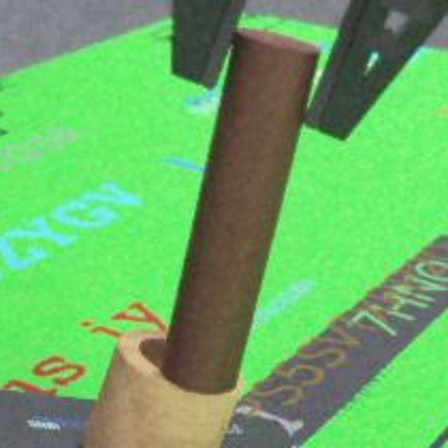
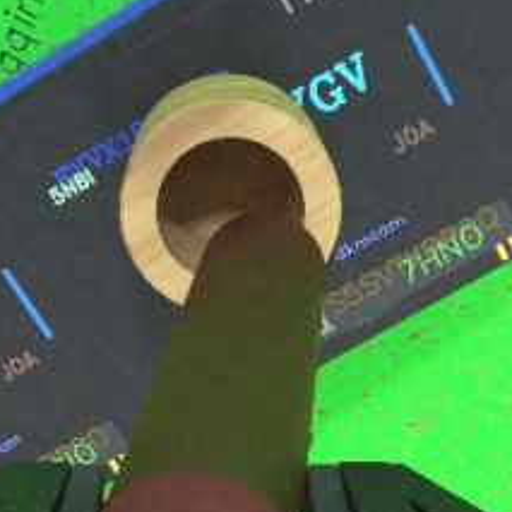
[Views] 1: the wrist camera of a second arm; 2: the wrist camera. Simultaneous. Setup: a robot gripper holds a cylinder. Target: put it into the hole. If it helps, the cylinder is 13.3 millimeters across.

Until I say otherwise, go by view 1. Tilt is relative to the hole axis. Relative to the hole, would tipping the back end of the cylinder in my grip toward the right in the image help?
Yes
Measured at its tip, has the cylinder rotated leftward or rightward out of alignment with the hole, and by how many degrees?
Rightward, 7°
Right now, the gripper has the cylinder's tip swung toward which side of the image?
Right
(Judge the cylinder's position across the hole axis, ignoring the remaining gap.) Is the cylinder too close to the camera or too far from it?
Too close
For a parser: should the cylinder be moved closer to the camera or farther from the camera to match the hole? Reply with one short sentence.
It should be moved farther from the camera.
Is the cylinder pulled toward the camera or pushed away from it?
pulled
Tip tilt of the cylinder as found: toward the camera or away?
As found, the tip is tilted 3° away from the camera.
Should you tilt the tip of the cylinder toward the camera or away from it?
toward
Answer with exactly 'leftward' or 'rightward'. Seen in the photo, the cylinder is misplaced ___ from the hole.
rightward
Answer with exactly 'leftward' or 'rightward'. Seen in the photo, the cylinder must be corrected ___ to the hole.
leftward
